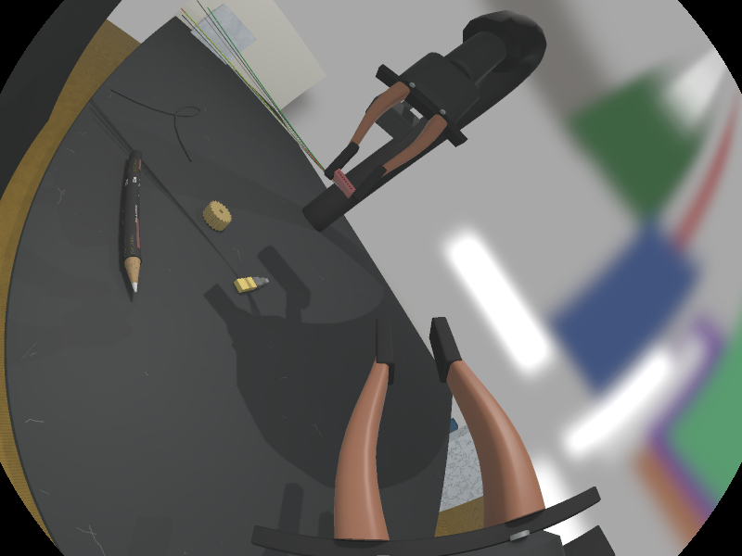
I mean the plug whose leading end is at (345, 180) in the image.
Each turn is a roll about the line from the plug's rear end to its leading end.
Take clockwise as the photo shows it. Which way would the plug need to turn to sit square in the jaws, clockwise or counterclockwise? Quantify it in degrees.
13° counterclockwise
